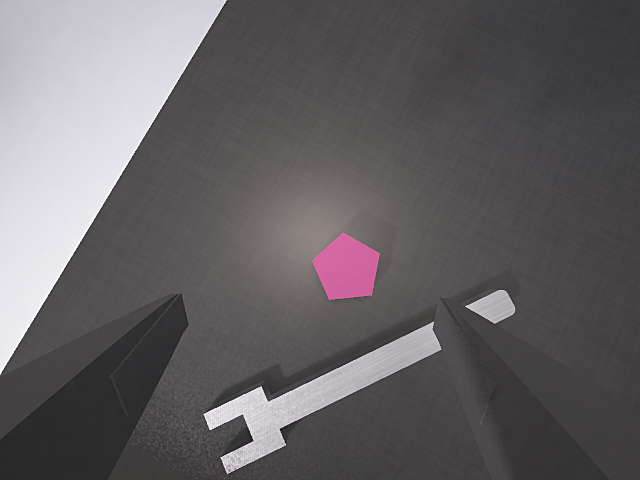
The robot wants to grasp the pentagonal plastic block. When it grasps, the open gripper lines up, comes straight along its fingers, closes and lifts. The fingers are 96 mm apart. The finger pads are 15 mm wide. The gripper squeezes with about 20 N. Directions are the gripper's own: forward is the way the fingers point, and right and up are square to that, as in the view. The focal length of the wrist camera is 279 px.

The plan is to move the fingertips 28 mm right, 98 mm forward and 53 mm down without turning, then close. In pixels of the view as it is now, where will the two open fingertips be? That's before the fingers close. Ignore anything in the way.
[291, 286] and [415, 288]

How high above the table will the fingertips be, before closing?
11 mm

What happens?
It's held firmly, and lifts cleanly.

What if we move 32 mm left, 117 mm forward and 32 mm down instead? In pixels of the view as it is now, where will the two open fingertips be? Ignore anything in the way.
[220, 250] and [337, 252]

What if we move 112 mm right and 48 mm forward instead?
[434, 256] and [617, 259]

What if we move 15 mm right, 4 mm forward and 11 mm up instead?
[222, 279] and [476, 283]

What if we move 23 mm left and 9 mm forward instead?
[141, 294] and [371, 298]

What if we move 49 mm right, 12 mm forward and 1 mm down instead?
[312, 294] and [543, 298]

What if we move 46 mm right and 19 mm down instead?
[304, 349] and [541, 354]

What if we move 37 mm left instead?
[92, 307] and [338, 312]
